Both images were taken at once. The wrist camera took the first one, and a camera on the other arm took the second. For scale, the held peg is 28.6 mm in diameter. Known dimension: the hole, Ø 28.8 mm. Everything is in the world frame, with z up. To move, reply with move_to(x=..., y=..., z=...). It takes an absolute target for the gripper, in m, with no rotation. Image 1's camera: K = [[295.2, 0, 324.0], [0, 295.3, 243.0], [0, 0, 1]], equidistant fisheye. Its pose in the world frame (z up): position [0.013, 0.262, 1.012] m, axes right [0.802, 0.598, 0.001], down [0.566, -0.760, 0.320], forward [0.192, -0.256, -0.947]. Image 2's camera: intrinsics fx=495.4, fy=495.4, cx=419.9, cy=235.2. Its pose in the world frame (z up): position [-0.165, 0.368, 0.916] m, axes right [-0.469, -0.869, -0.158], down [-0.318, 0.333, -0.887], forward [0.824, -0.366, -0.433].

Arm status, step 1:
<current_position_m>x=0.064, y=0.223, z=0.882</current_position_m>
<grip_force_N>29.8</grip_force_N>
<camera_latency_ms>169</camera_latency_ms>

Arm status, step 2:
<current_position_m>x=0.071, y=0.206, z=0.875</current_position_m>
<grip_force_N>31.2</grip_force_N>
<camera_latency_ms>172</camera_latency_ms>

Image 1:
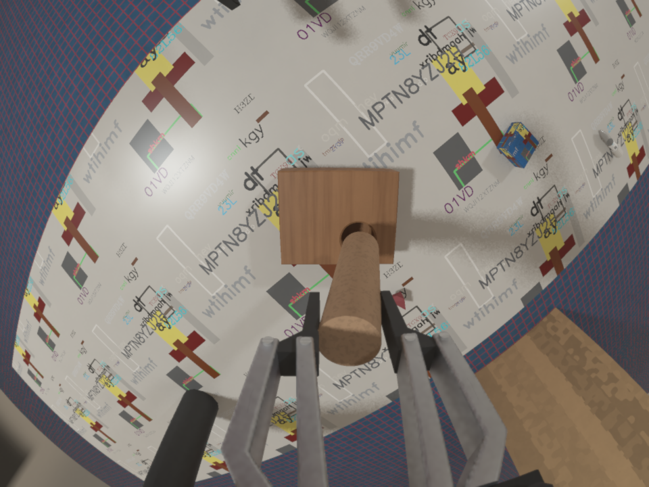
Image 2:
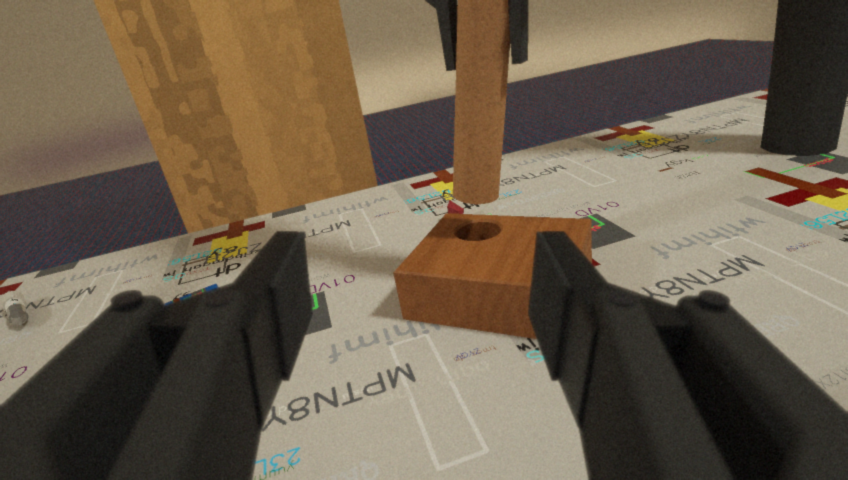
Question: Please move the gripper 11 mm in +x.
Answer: move_to(x=0.082, y=0.206, z=0.875)
